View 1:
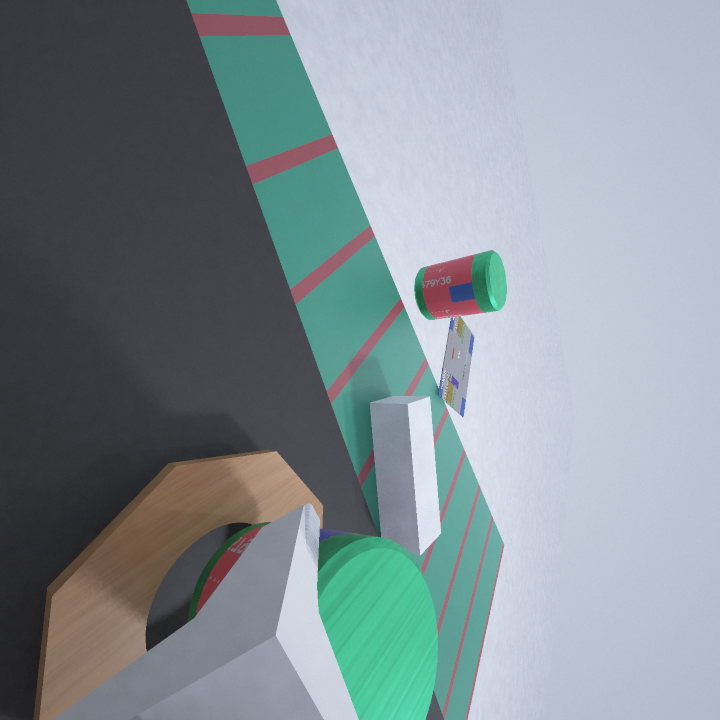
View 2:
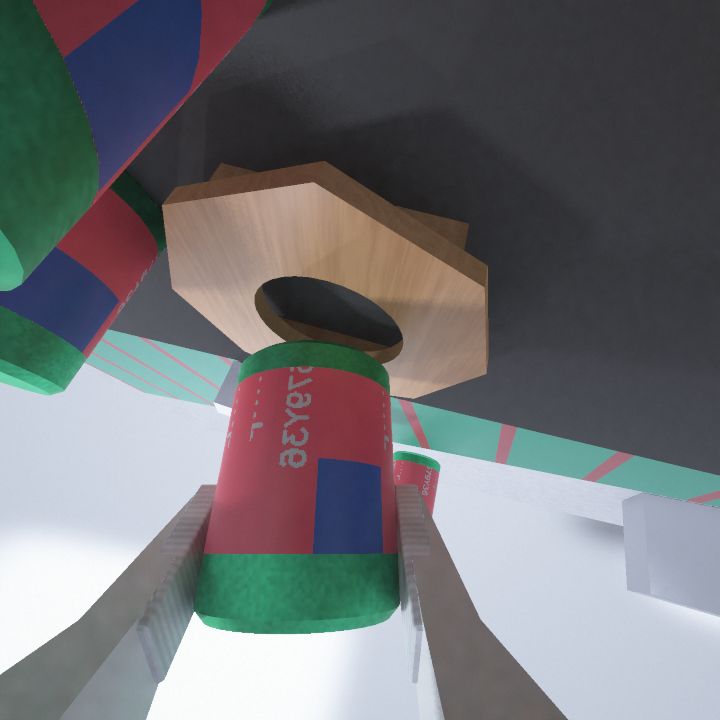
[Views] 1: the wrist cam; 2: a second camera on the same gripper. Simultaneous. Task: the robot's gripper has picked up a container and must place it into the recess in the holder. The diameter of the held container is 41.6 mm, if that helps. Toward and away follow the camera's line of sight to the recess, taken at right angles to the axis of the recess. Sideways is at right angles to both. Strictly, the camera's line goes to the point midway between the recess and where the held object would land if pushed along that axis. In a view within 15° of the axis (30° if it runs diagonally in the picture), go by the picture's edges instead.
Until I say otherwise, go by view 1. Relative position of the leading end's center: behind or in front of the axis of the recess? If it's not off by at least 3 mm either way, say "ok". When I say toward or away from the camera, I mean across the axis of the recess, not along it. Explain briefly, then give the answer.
View 1: leading end at (257, 594), recess at (221, 595)
View 2: leading end at (316, 375), recess at (328, 329)
Let g be the gap along the axis, d the offset away from view 1's camera, and s the offset downward in view 1
s ≈ -5.5 mm
In view 1 it looks 9.4 mm out along the axis: 0.64 g + 0.76 d + 0.02 s = 9.4
In view 2 it looks 1.4 mm across the axis (right is positive): -0.82 d - 0.57 s = 1.4
Solving: g = 12.3 mm, d = 2.1 mm
So: ok
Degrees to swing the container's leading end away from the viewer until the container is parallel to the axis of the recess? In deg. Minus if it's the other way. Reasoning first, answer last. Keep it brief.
Leading end at (257, 594)
50 mm back along its center line: (360, 647)
If it were straight, that would be at (390, 682)
The difference has a component of 33.2 px toward the viewer
At about 2.47 px/mm, that's 33.2 / 2.47 = 13.4 mm
Its tail end leans asin(13.4 / 50) = 16° that way, so its leading end points away from the viewer
So: -16
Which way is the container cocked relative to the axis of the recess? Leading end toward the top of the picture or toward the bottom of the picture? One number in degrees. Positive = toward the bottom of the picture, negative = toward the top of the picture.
2
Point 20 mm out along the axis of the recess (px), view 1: (257, 622)
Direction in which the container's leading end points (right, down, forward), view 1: [-0.64, 0.28, 0.71]
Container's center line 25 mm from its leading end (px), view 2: (310, 464)
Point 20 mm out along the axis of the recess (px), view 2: (304, 392)
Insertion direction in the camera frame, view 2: [0.27, -0.87, 0.42]
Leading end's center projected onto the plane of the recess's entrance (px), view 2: (329, 339)
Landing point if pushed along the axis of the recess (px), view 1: (236, 580)
